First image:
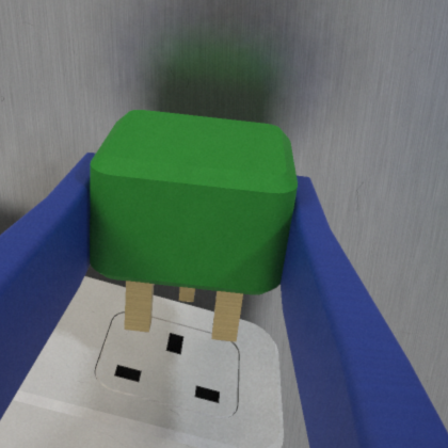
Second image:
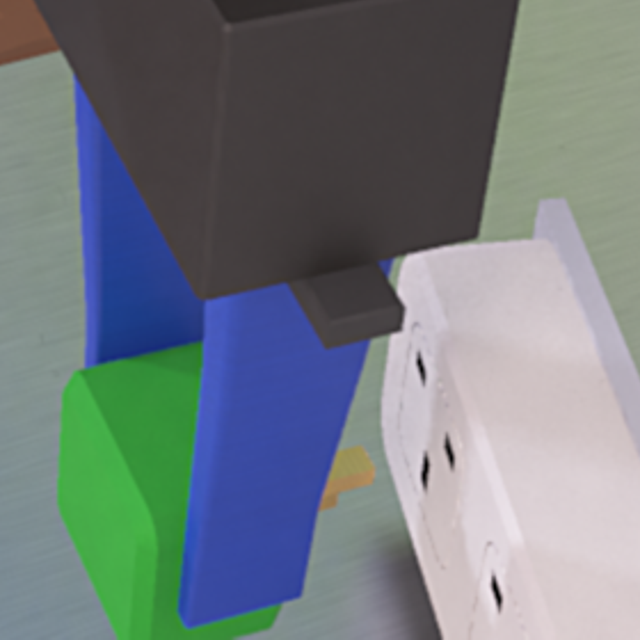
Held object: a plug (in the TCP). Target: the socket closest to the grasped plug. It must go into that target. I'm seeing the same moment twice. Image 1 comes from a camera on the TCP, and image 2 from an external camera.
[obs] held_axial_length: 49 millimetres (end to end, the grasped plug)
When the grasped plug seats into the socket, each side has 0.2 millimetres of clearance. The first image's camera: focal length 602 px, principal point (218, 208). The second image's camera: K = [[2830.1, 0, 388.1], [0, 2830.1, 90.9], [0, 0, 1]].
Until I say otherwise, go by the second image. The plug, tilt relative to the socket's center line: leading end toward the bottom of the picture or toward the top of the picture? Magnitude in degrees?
Up, 8 degrees
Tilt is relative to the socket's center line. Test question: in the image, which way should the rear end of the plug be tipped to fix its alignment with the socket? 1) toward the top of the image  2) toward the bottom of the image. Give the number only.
1
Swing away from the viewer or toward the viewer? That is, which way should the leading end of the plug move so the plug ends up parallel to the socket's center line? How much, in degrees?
Toward, 8 degrees
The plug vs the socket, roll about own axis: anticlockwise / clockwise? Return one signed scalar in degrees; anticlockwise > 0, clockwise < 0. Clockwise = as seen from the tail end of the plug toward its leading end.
0
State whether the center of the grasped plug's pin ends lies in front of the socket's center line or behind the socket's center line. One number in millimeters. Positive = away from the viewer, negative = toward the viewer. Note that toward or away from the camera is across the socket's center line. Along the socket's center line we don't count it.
-1.0
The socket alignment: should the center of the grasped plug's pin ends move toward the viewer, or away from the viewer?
Away
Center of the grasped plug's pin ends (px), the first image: (184, 310)
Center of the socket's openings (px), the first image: (172, 360)
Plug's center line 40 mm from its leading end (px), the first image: (197, 173)
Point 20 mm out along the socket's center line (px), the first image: (191, 304)
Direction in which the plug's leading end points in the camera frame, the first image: [-0.10, 0.89, 0.44]
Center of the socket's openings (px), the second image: (429, 444)
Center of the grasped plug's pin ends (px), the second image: (340, 457)
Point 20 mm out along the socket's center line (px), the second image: (327, 455)
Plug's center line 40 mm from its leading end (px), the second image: (140, 508)
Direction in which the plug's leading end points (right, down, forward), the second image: [0.91, -0.18, 0.38]
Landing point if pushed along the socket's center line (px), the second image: (431, 448)
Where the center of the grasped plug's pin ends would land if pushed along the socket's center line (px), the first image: (168, 359)
